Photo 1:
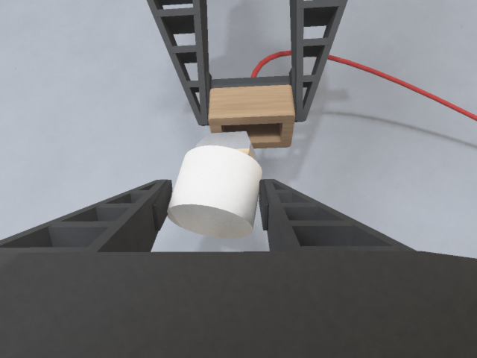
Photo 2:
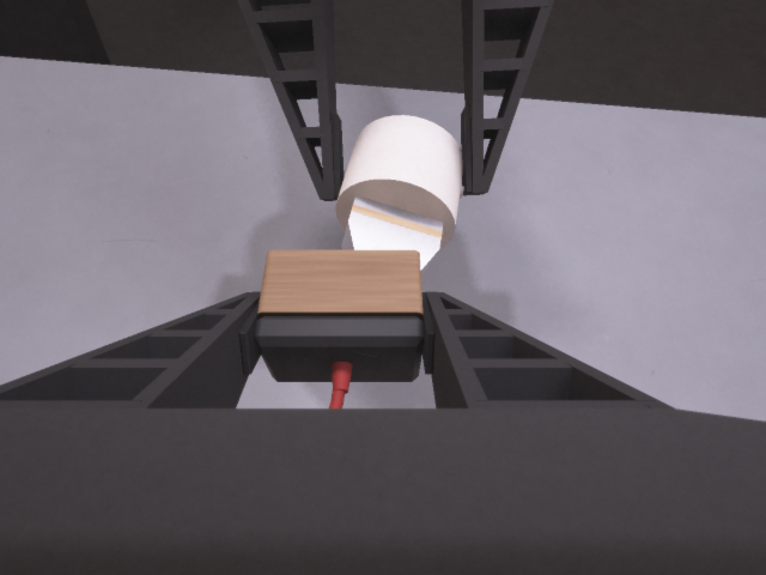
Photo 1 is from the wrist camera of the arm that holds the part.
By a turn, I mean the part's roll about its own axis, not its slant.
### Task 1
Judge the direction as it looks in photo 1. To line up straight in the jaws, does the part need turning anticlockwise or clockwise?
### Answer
Clockwise
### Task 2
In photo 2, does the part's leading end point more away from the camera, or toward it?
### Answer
Toward
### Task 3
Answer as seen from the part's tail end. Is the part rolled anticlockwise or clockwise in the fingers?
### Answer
Anticlockwise
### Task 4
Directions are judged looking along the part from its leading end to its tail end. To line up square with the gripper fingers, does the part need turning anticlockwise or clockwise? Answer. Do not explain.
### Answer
Anticlockwise
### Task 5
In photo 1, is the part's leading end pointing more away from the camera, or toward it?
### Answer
Away
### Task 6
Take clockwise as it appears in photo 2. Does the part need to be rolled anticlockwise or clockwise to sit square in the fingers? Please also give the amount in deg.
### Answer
Anticlockwise, 17°
